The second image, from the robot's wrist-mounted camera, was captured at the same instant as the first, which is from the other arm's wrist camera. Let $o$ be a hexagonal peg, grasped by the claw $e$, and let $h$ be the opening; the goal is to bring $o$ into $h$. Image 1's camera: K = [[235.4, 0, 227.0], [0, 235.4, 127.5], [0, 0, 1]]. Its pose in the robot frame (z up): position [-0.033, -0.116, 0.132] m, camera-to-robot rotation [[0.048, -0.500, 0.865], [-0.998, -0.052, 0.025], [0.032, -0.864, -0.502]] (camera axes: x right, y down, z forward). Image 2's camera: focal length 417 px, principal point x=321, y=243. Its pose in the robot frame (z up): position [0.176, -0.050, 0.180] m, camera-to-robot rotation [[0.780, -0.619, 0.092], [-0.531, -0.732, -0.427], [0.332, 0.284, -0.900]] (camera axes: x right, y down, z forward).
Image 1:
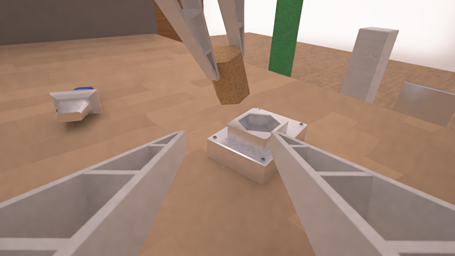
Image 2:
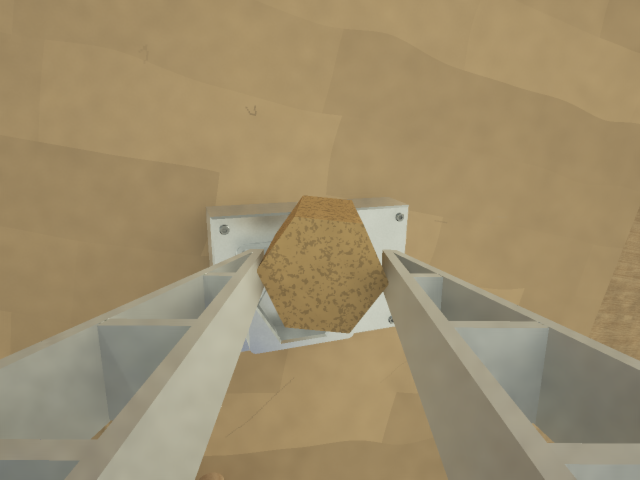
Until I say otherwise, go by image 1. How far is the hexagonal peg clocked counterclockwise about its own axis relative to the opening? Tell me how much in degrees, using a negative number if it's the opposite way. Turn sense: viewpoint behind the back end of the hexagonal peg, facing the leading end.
-5.5
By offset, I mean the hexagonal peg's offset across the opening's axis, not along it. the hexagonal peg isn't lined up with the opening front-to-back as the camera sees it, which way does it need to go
forward, toward the camera
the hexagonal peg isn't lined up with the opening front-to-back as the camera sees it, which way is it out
back, away from the camera
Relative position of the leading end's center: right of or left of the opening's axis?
left
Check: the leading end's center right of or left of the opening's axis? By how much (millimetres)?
left, 27.7 mm
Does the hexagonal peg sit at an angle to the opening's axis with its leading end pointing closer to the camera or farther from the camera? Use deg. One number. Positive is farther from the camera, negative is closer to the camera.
14.9
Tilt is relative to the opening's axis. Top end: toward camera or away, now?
toward
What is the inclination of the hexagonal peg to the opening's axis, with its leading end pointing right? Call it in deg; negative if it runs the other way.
13.5
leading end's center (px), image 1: x=233, y=94
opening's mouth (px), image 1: x=258, y=121
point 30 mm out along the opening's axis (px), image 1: x=262, y=92
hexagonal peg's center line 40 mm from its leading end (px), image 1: x=223, y=59
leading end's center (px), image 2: x=323, y=238
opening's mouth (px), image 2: x=304, y=301
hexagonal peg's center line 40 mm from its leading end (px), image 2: x=322, y=270
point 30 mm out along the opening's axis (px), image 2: x=328, y=335
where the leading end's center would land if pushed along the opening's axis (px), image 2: x=308, y=226
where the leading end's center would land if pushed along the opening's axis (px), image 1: x=232, y=111
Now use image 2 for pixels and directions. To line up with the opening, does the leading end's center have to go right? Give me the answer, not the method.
no
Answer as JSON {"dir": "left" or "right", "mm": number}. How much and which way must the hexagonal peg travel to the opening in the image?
{"dir": "left", "mm": 2.0}
